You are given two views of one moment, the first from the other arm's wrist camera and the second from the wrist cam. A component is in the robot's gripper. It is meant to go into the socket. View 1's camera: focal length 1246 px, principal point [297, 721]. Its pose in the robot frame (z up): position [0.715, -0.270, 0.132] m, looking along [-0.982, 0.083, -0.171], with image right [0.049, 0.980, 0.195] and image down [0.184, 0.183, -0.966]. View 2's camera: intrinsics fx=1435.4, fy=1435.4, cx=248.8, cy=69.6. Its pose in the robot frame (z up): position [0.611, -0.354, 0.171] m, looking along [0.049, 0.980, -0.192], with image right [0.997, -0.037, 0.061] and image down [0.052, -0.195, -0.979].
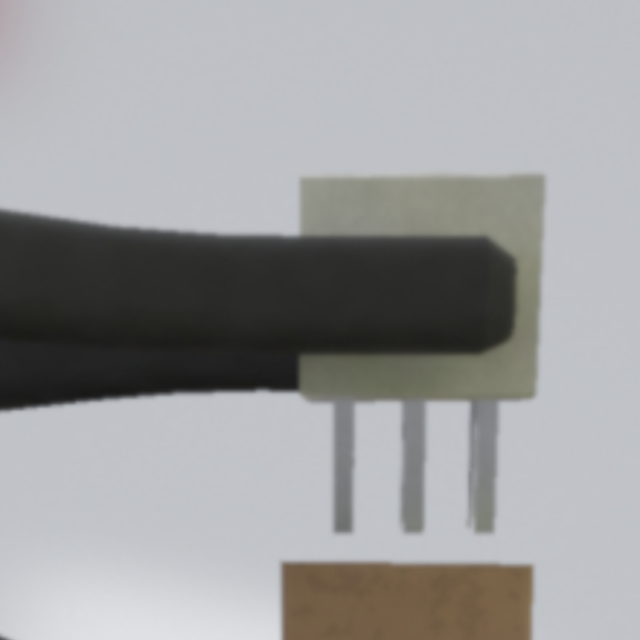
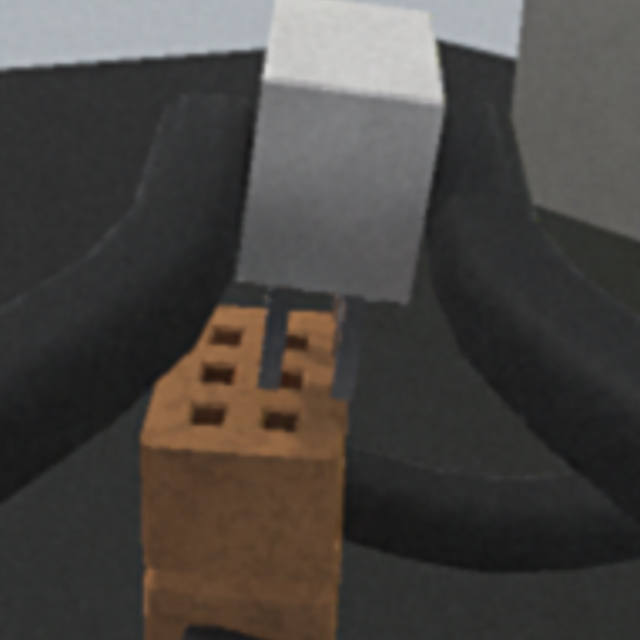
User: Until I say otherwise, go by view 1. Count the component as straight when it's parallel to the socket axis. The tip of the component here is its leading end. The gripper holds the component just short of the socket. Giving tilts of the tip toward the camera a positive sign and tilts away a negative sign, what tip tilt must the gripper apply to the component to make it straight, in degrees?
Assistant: +6°
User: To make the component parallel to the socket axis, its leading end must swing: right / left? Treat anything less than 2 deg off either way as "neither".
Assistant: neither
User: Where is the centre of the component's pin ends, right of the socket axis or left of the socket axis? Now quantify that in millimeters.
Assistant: right, 0.3 mm
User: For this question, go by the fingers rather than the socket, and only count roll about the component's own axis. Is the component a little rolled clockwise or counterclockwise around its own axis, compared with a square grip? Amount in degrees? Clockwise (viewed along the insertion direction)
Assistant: 0 deg
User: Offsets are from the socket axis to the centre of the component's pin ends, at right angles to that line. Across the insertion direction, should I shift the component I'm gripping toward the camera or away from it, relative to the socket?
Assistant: I should shift it away from the camera.
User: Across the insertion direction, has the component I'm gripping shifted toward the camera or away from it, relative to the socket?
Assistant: It has shifted toward the camera.
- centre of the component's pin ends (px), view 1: [411, 529]
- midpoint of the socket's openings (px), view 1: [406, 562]
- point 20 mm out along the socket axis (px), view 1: [413, 297]
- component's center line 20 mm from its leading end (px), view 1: [416, 245]
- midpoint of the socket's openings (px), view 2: [252, 375]
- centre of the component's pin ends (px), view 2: [307, 347]
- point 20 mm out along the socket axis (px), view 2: [255, 123]
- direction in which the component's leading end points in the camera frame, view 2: [-0.12, 0.92, 0.38]
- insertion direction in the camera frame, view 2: [-0.01, 0.93, 0.37]
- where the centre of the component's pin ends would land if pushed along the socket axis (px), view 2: [306, 376]
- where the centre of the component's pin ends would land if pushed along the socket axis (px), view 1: [410, 562]
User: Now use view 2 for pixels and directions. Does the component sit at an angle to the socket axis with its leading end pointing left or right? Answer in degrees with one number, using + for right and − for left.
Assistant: -6
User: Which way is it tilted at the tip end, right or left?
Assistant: left
